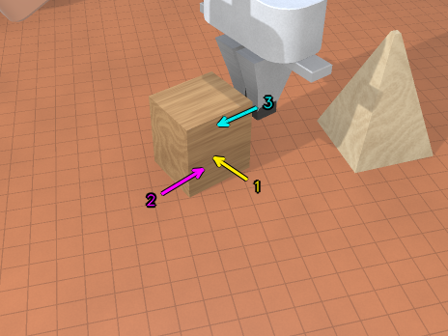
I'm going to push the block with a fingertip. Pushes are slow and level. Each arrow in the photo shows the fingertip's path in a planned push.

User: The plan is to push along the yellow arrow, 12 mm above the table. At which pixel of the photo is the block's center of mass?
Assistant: (201, 133)

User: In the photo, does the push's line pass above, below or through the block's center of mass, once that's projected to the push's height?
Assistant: Through it

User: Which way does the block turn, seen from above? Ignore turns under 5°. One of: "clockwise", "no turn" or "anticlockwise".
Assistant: no turn
